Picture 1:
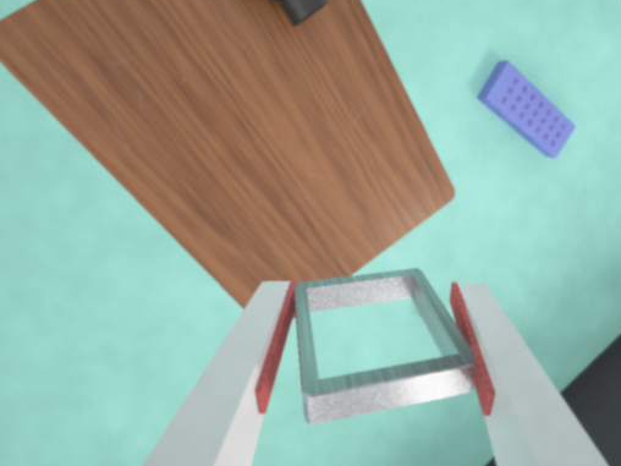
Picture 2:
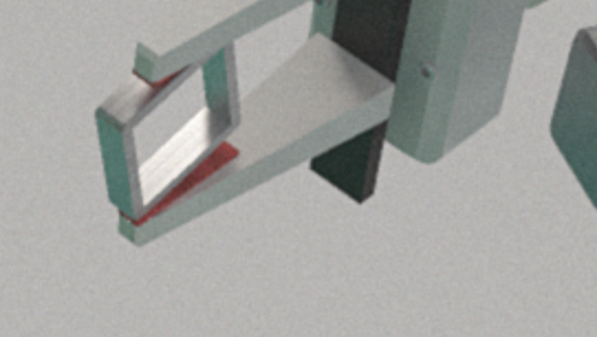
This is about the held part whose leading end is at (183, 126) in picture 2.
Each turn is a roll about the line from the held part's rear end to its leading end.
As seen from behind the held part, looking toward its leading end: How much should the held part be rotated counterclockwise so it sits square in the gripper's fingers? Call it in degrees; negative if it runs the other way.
13
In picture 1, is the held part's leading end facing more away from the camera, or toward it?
Toward
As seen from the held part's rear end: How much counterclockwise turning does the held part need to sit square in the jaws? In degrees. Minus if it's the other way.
13
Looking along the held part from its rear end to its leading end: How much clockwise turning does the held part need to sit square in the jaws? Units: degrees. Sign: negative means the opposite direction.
-13
